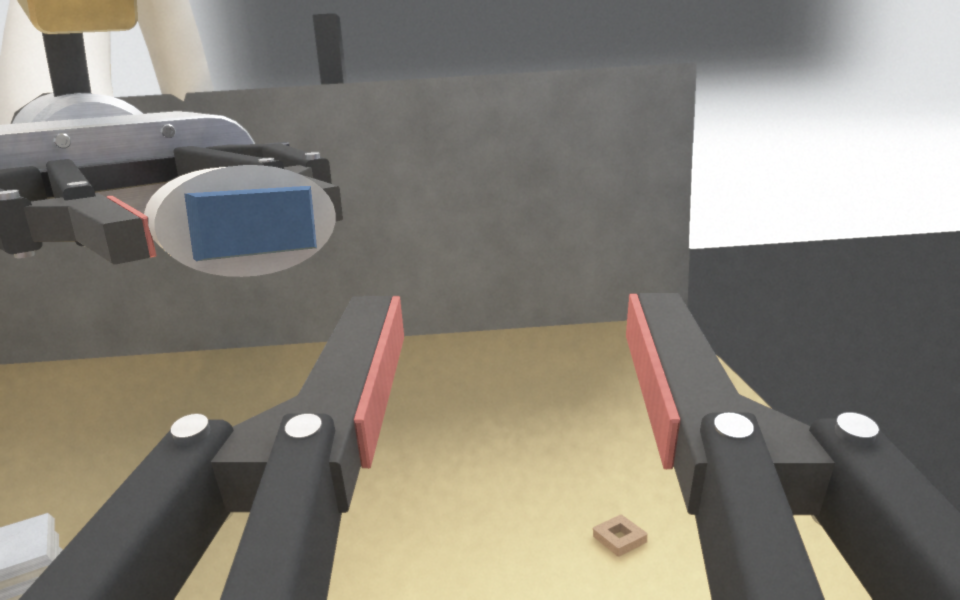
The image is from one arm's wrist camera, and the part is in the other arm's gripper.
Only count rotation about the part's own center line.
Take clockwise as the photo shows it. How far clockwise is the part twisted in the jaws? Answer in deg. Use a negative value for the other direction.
5
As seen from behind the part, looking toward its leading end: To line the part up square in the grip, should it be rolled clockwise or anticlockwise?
Clockwise
